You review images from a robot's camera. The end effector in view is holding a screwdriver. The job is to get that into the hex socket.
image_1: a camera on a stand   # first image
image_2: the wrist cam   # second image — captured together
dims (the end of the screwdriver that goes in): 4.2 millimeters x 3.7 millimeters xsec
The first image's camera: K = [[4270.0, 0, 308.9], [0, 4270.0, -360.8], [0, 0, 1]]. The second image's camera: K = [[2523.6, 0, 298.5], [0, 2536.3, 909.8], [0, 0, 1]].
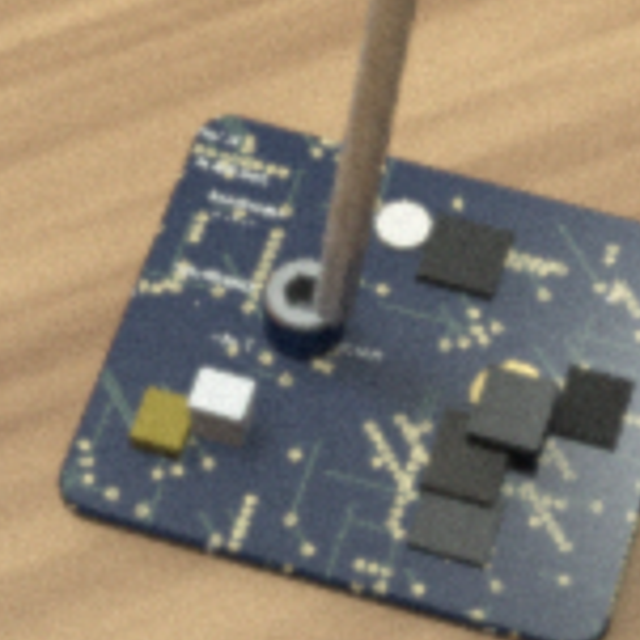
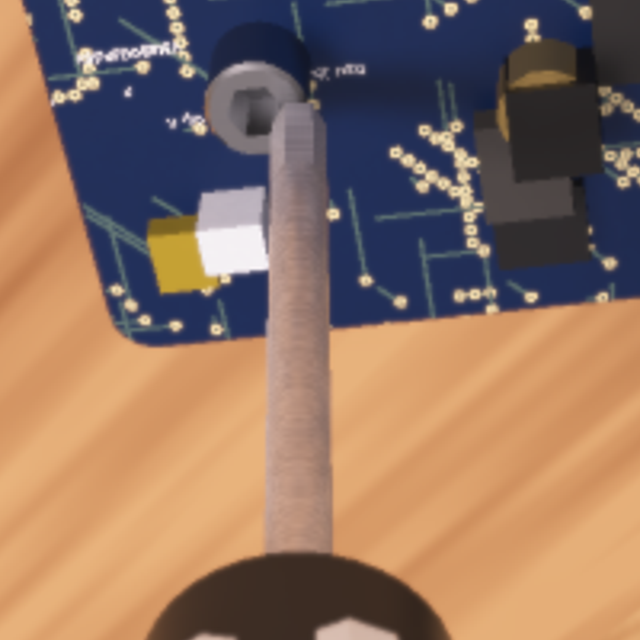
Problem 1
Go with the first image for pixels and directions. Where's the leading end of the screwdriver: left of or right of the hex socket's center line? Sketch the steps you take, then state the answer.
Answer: Tip at [333, 308], hex socket at [305, 292]
Gap along the axis ≈ 0.4 mm
Pushed straight in, it lands at [332, 311]
Its miss has a component of 28.3 px right
Scale that way ≈ 10.4 px/mm
Offset = 28.3 / 10.4 = 2.7 mm
Answer: right

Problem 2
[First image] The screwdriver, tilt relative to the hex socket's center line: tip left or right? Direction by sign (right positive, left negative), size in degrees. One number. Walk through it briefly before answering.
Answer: Tip at [333, 308]
30 mm back along its center line: [372, 109]
If it were straight, that would be at [337, 127]
The difference has a component of 35.1 px right
At about 11.0 px/mm, that's 35.1 / 11.0 = 3.2 mm
Its back end leans asin(3.2 / 30) = 6° that way, so its tip points left
Answer: -6

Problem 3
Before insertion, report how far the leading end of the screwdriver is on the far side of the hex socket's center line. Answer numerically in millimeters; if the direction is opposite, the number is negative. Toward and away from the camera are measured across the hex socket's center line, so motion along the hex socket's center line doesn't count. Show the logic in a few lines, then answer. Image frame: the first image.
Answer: The first image: tip at [333, 308], hex socket at [305, 292]
The second image: tip at [298, 124], hex socket at [255, 112]
Let g be the gap along the axis, d the offset away from the first image's camera, and s the offset to the right in the first image
s ≈ 2.7 mm
In the first image it looks -1.5 mm out along the axis: 0.54 g + 0.84 d - 0.01 s = -1.5
In the second image it looks 0.4 mm out along the axis: 0.54 g - 0.7 d - 0.46 s = 0.4
Solving: g = 0.4 mm, d = -2.0 mm
Answer: -2.0

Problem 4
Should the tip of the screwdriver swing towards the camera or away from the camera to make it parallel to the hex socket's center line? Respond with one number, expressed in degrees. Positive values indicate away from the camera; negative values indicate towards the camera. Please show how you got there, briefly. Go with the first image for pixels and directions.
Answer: Tip at [333, 308]
30 mm back along its center line: [372, 109]
If it were straight, that would be at [337, 127]
The difference has a component of 20.2 px away from the camera
At about 9.04 px/mm, that's 20.2 / 9.04 = 2.2 mm
Its back end leans asin(2.2 / 30) = 4° that way, so its tip points towards the camera
Answer: 4
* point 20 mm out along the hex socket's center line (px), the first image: [306, 173]
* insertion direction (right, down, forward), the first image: [-0.01, 0.66, 0.75]
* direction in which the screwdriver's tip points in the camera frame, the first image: [-0.12, 0.71, 0.69]
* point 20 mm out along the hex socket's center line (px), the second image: [234, 271]
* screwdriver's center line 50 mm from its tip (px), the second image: [298, 499]
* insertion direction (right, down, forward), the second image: [0.06, -0.77, 0.64]
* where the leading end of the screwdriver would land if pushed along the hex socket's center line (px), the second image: [299, 121]

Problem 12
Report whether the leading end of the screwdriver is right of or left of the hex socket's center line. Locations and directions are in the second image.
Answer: right

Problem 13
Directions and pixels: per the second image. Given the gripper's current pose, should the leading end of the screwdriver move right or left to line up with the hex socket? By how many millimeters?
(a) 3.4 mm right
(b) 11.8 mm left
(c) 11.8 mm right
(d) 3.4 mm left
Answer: d

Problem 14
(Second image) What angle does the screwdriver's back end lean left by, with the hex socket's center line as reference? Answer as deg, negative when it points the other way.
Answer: -3

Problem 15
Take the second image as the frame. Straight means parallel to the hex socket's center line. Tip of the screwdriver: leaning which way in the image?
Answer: Left
